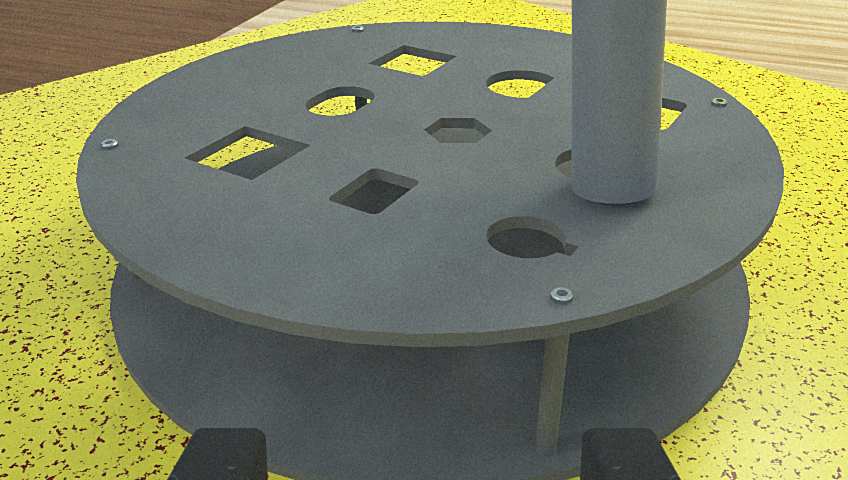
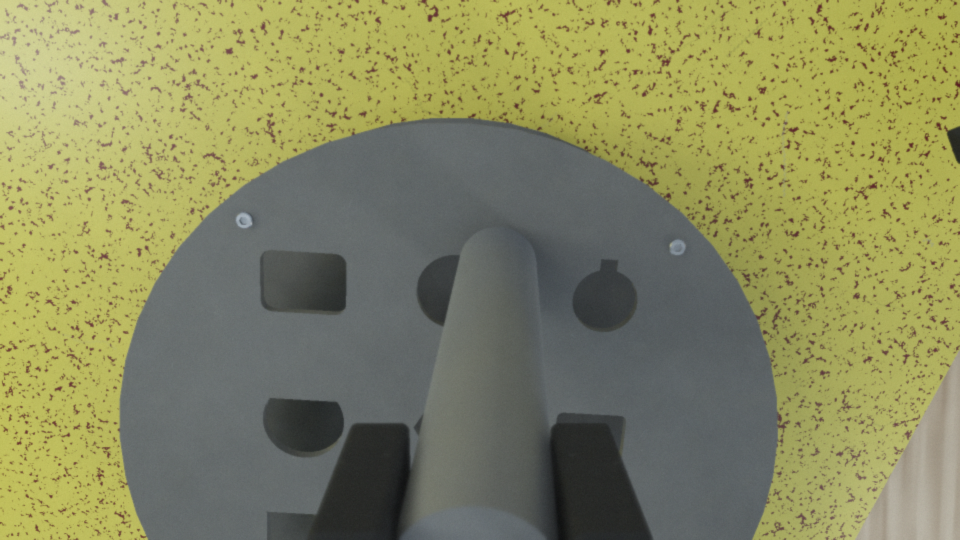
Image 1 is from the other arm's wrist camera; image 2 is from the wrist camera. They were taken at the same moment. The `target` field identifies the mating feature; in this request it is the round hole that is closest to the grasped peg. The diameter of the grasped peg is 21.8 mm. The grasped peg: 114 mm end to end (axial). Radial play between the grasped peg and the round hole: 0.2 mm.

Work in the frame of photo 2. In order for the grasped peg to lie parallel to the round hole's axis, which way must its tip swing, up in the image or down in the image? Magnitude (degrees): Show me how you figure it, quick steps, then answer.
Tip at (497, 263)
50 mm back along its center line: (491, 344)
If it were straight, that would be at (503, 319)
The difference has a component of 25.2 px down in the image
At about 4.44 px/mm, that's 25.2 / 4.44 = 5.7 mm
Its rear end leans asin(5.7 / 50) = 7° that way, so its tip points up in the image
Answer: 7° down
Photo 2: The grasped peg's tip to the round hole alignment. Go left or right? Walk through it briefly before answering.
Tip at (497, 263), round hole at (454, 292)
Gap along the axis ≈ 1.5 mm
Pushed straight in, it lands at (497, 262)
Its miss has a component of 43.0 px right
Scale that way ≈ 3.48 px/mm
Offset = 43.0 / 3.48 = 12.4 mm
Answer: Left
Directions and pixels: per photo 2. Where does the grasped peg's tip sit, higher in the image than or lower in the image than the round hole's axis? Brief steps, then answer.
Tip at (497, 263), round hole at (454, 292)
Gap along the axis ≈ 1.5 mm
Pushed straight in, it lands at (497, 262)
Its miss has a component of 30.0 px up in the image
Scale that way ≈ 3.36 px/mm
Offset = 30.0 / 3.36 = 8.9 mm
Answer: Higher
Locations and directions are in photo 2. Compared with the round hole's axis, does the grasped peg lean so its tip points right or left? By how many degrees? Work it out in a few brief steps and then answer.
Tip at (497, 263)
50 mm back along its center line: (491, 344)
If it were straight, that would be at (503, 319)
The difference has a component of 11.7 px left
At about 4.69 px/mm, that's 11.7 / 4.69 = 2.5 mm
Its rear end leans asin(2.5 / 50) = 3° that way, so its tip points right
Answer: 3° right
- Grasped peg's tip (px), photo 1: (614, 186)
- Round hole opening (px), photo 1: (595, 164)
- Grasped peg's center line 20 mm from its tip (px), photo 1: (616, 112)
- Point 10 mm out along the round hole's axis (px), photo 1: (599, 131)
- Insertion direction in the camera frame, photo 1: [0.00, 0.85, 0.53]
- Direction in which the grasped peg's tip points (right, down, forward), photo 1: [0.08, 0.89, 0.45]
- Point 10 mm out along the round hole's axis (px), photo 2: (453, 302)
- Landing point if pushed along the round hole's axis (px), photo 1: (613, 191)
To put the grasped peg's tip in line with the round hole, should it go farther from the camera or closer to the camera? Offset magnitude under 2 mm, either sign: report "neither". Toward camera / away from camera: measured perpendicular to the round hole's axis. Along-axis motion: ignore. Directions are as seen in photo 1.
Farther
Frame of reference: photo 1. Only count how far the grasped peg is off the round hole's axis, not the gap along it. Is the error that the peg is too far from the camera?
No
